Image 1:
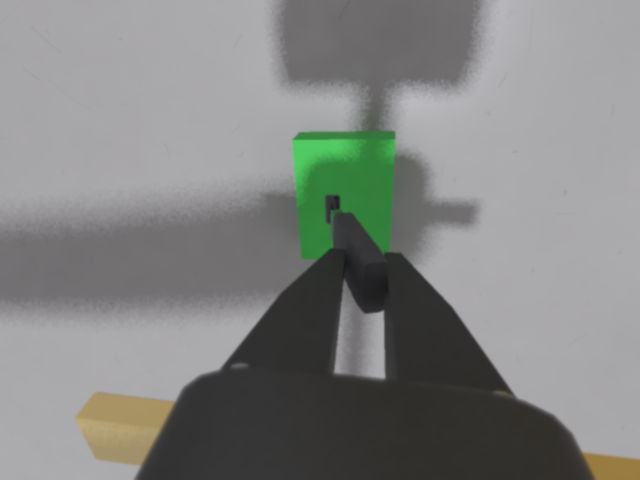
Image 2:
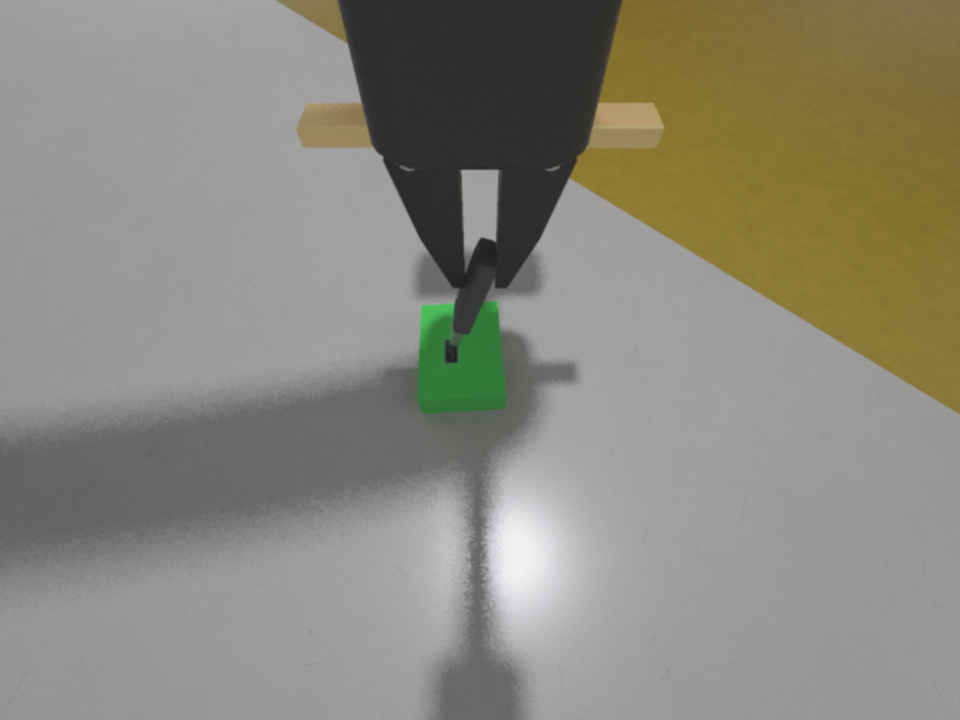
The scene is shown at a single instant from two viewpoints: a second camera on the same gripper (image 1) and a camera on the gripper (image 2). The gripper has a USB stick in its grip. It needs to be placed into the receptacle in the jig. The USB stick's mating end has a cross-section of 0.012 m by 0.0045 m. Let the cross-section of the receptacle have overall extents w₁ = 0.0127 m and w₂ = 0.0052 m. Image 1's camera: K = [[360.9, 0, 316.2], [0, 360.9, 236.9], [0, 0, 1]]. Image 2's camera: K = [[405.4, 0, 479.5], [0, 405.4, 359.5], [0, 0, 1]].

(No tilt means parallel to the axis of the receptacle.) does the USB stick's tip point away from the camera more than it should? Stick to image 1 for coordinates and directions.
yes

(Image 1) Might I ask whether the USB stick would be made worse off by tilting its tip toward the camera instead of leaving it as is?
No

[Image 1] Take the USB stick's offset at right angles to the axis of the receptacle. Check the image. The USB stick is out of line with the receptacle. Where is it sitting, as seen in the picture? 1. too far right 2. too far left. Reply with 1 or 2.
1

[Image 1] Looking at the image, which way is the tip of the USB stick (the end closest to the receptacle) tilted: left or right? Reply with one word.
left
